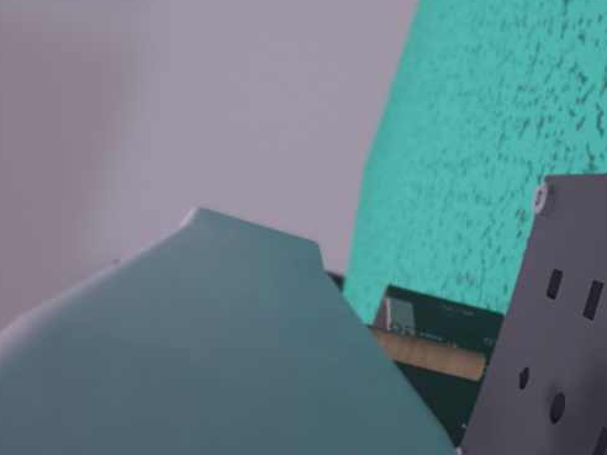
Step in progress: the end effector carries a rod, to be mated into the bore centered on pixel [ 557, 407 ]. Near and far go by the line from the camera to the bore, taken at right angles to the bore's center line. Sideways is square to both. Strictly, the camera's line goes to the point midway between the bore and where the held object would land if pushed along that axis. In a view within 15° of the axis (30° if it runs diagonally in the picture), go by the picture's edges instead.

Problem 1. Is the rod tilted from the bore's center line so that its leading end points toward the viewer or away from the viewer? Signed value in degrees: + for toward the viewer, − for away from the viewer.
4
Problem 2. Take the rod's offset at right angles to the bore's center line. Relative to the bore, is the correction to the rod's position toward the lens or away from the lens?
Toward the lens
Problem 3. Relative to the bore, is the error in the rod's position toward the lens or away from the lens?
Away from the lens
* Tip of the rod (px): (480, 367)
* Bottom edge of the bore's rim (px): (553, 423)
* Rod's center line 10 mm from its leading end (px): (423, 353)
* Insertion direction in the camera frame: [0.96, 0.28, -0.07]
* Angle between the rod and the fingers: 97°
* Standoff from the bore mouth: 11.7 mm
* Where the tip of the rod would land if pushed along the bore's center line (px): (543, 380)
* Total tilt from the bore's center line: 4°
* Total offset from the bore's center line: 9.2 mm
